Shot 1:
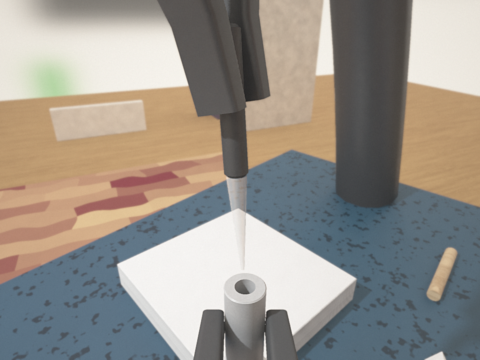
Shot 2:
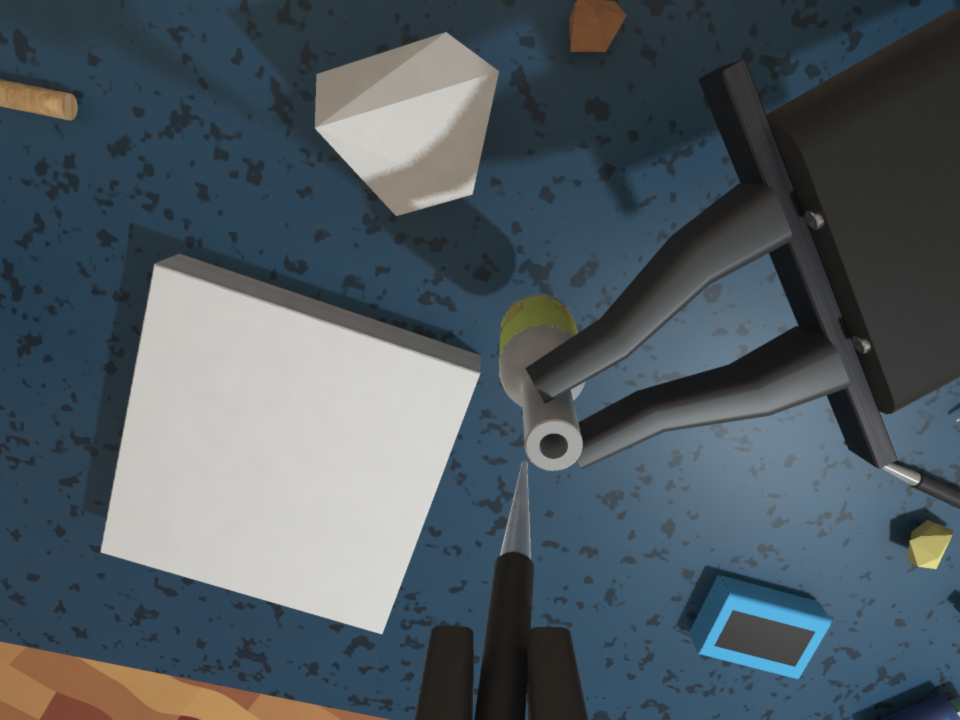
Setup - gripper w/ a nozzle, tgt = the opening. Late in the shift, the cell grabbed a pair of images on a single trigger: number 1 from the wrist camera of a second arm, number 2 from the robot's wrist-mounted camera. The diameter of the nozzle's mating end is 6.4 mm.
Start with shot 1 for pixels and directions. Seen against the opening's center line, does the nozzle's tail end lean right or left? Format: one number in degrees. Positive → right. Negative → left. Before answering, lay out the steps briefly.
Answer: Leading end at (242, 269)
50 mm back along its center line: (232, 121)
If it were straight, that would be at (243, 125)
The difference has a component of 10.9 px left
At about 3.51 px/mm, that's 10.9 / 3.51 = 3.1 mm
Its tail end leans asin(3.1 / 50) = 4° that way, so its leading end points right
Answer: -4

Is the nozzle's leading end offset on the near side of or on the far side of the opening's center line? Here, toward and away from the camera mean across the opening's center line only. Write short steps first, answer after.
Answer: Shot 1: leading end at (242, 269), opening at (245, 286)
Shot 2: leading end at (524, 462), opening at (553, 446)
Let g be the gap along the axis, d the offset away from shot 1's camera, and s the offset to the right in shot 1
s ≈ -0.8 mm
In shot 1 it looks 5.7 mm out along the axis: 0.73 g + 0.68 d = 5.7
In shot 2 it looks -7.4 mm across the axis (right is positive): -0.95 d - 0.32 s = -7.4
Solving: g = 0.3 mm, d = 8.1 mm
Answer: Far side

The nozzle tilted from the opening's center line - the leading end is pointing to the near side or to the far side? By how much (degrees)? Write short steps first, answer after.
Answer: If it were straight, the nozzle would be seen about 50° from end-on
It's seen about 57° from end-on
Its tail end leans 57 - 50 = 7° to the far side, so its leading end points to the near side
Answer: 7° to the near side

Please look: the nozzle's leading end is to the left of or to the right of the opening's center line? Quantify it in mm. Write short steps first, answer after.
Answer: Leading end at (242, 269), opening at (245, 286)
Gap along the axis ≈ 0.2 mm
Pushed straight in, it lands at (242, 269)
Its miss has a component of 2.5 px left
Scale that way ≈ 3.03 px/mm
Offset = 2.5 / 3.03 = 0.8 mm
Answer: 0.8 mm left
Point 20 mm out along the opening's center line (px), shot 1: (245, 234)
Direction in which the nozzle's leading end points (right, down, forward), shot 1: [0.06, 0.95, 0.31]
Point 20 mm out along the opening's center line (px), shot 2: (559, 491)
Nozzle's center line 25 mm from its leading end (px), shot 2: (517, 534)
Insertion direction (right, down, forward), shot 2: [0.04, -0.35, 0.94]
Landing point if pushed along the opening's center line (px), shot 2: (524, 462)

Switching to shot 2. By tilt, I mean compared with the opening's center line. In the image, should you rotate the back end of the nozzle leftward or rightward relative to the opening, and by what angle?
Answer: Rightward, 5°
